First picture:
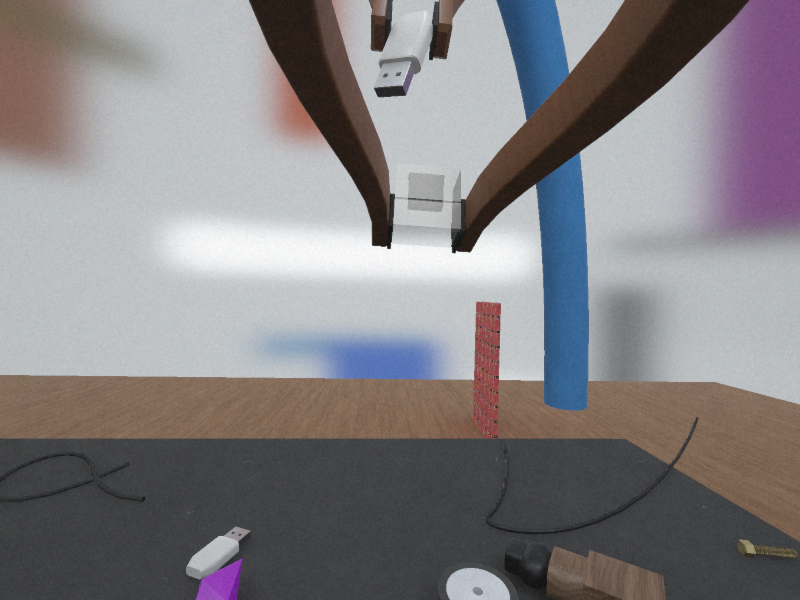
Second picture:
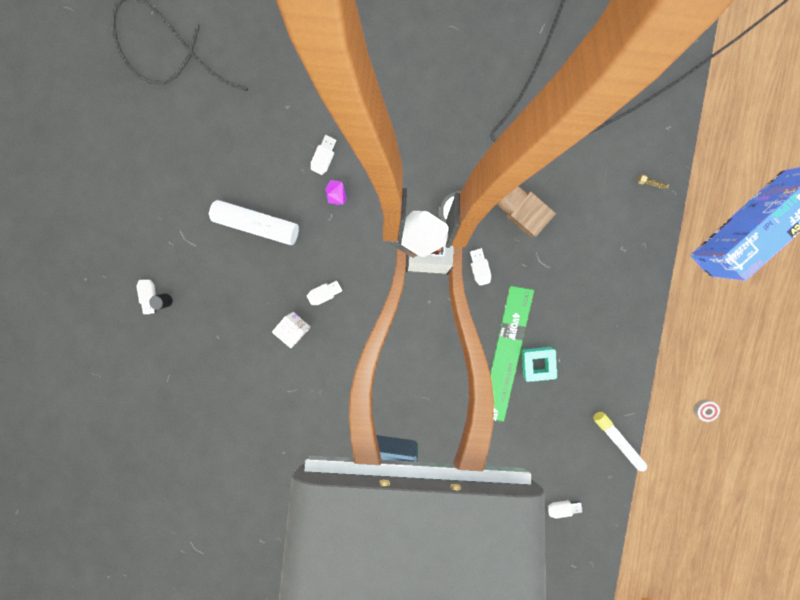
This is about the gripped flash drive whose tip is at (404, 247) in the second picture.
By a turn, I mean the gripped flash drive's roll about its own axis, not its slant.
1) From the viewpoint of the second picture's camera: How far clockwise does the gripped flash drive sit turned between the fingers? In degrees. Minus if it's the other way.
24.4
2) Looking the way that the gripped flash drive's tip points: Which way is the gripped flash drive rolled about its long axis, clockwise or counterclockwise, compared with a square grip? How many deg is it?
24.4 degrees clockwise
